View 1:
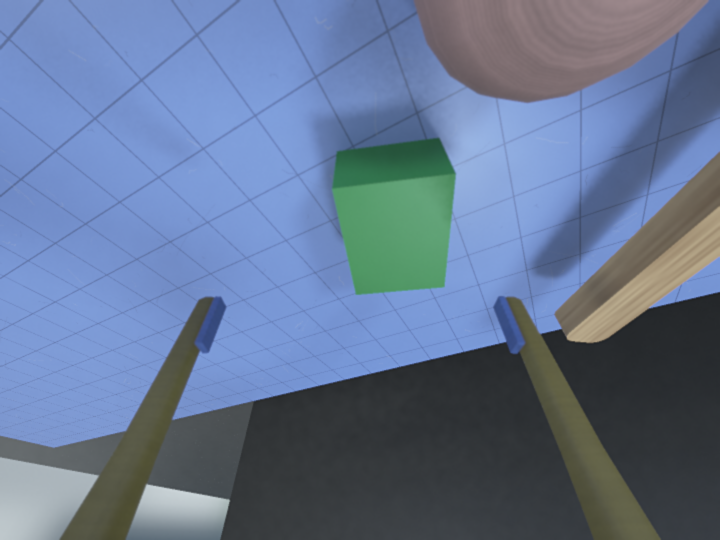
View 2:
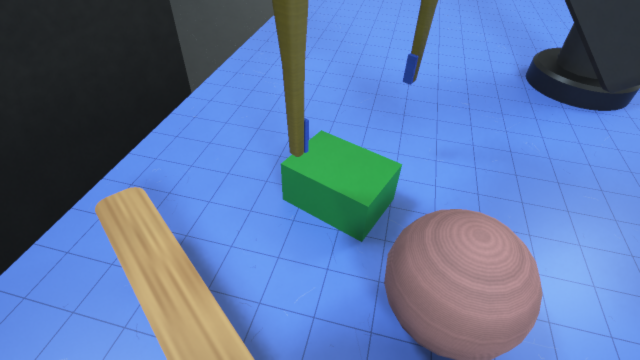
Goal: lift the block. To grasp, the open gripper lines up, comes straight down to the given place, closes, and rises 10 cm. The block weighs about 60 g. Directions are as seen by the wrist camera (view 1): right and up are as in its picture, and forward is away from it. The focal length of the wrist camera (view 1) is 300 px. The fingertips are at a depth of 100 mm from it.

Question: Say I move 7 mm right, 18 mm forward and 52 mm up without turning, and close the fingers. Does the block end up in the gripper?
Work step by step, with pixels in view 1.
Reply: Open fingertips: (262, 164) and (491, 164)
Their height above the table: 7 mm
Way in: clear.
The fingers overlap it by 23 mm from their tips.
Width at the pads: 41 mm
Once gripped, the pads press on it about 5° from head-on.
Weight: about 60 g
Center of mass: (393, 223), 24 mm horizontally from the middle of where it's gripped
The pads can hold that.
Answer: Yes.
